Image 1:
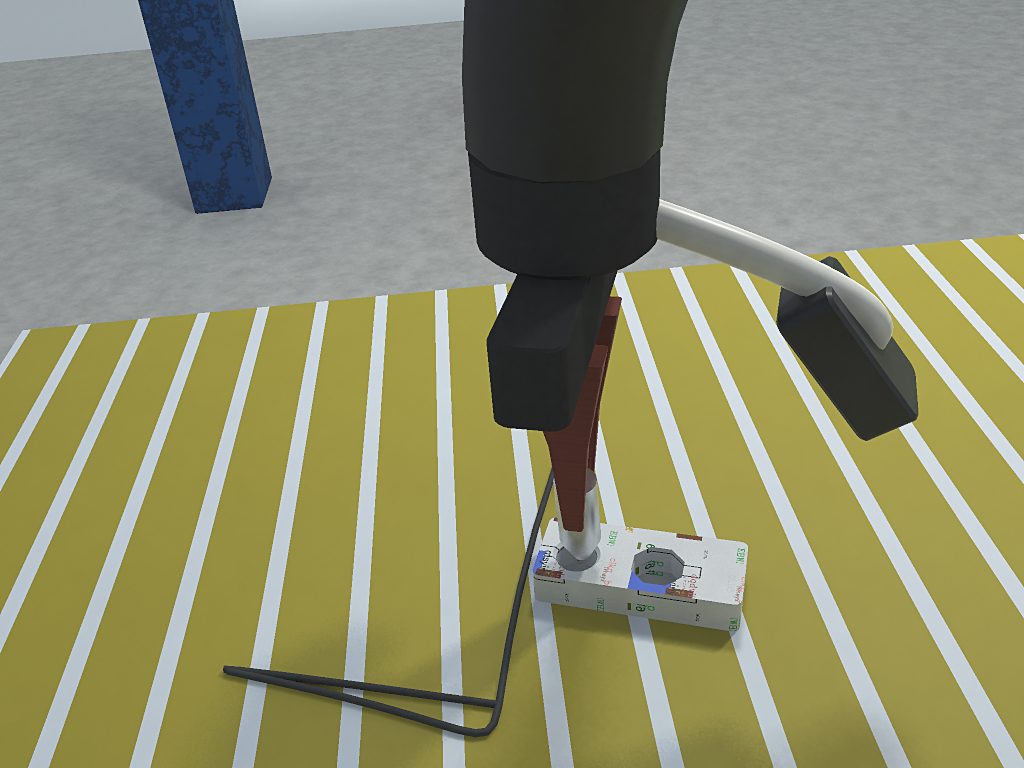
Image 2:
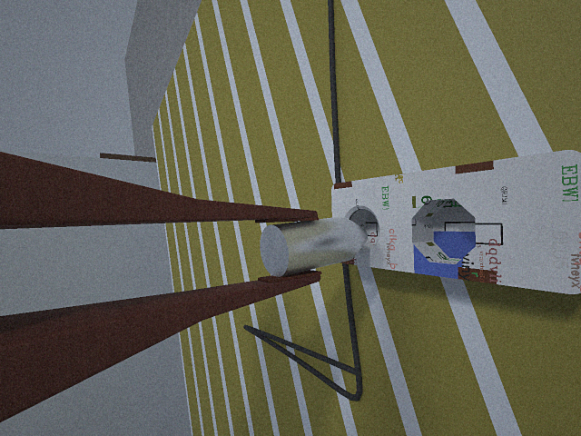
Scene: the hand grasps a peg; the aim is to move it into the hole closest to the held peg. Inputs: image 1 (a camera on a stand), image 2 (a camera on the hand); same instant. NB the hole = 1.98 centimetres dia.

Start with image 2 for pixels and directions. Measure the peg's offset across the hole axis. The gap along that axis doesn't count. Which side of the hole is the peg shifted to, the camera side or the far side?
The camera side, 3.0 mm.

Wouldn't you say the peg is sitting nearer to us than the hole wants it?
Yes

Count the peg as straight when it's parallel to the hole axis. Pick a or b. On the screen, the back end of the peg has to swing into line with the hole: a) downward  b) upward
b

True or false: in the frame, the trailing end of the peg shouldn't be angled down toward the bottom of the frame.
True

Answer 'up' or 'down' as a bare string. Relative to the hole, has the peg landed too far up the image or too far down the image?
down

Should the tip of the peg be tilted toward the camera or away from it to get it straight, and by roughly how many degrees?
Away from the camera, 1.7°

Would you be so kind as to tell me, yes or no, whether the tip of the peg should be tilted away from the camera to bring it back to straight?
Yes
